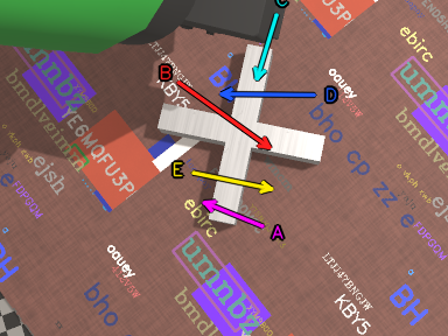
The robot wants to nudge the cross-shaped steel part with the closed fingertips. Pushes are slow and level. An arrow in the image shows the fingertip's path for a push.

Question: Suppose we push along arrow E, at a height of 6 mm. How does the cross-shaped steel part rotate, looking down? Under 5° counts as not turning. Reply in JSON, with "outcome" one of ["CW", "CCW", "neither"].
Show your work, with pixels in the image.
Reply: The push goes from (193, 172) to (271, 188).
In the image, it goes mostly right.
The center of mass is at (241, 134).
The push's line passes below the center of mass.
Pushing right, below the center of mass, turns it counterclockwise.
Answer: {"outcome": "CCW"}
